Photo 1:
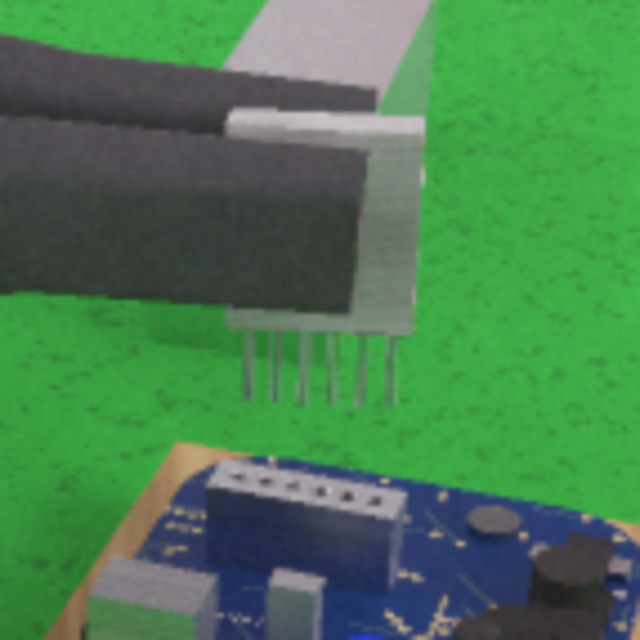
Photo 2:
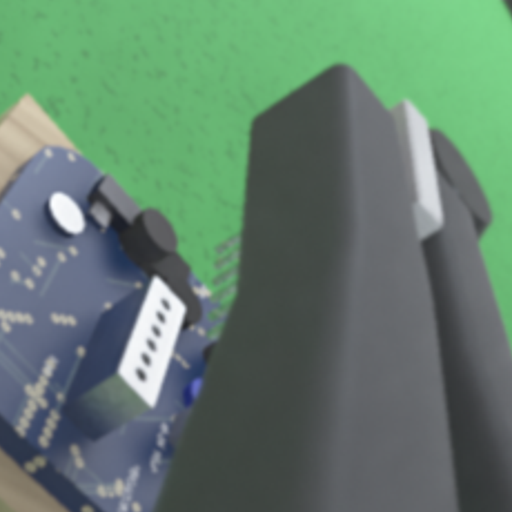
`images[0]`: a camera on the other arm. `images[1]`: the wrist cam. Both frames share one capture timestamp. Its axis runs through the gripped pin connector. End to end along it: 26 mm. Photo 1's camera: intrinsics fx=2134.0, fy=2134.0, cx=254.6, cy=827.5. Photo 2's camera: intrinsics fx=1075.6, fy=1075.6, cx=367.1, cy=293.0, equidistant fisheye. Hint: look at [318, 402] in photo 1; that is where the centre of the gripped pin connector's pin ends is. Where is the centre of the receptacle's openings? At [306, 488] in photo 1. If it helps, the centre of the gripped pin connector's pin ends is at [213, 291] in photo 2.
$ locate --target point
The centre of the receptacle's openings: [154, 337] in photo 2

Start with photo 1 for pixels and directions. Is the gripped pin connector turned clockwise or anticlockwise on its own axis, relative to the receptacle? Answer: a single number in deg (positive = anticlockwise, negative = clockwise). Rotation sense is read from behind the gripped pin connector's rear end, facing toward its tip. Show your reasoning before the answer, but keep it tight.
Across its tip, its midline runs from [243, 398] to [392, 406]
Matched to the receptacle, that would run from [246, 392] to [390, 412]
So it's rolled about 11° anticlockwise
=> +11

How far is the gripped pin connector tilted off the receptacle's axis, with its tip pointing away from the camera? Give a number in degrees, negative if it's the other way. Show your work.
If it were straight, the gripped pin connector would be seen about 62° from end-on
It's seen about 64° from end-on
Its rear end leans 64 - 62 = 2° further from the camera, so its tip points nearer to the camera
=> -2

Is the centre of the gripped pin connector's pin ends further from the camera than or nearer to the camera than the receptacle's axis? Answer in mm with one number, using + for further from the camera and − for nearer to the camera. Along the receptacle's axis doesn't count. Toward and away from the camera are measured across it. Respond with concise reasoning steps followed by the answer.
Photo 1: tip at [318, 402], receptacle at [306, 488]
Photo 2: tip at [213, 291], receptacle at [154, 337]
Let g be the gap along the axis, d the offset away from photo 1's camera, and s the offset to the right in photo 1
s ≈ 0.6 mm
In photo 1 it looks 7.6 mm out along the axis: 0.86 g + 0.5 d = 7.6
In photo 2 it looks -0.8 mm across the axis (down is positive): -0.81 d - 0.58 s = -0.8
Solving: g = 8.5 mm, d = 0.6 mm
=> +0.6
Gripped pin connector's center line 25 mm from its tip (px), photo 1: [325, 125]
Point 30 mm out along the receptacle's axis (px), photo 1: [325, 172]
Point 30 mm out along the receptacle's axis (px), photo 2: [395, 186]
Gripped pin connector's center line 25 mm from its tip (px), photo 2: [420, 160]
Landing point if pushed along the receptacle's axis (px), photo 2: [150, 331]
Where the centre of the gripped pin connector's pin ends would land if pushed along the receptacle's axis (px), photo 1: [313, 485]

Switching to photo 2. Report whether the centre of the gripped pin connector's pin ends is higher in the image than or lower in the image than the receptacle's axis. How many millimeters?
Higher, 0.8 mm

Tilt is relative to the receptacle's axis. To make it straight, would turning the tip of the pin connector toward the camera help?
Yes
